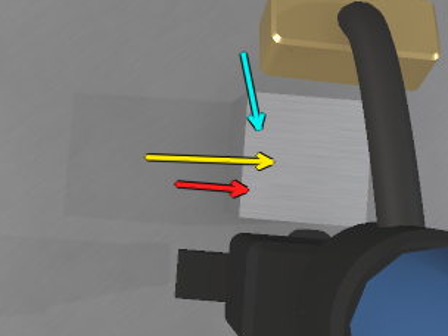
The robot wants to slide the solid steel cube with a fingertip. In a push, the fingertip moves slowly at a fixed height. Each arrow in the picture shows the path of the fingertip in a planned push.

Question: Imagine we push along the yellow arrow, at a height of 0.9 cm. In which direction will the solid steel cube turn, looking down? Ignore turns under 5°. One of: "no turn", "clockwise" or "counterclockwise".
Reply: no turn
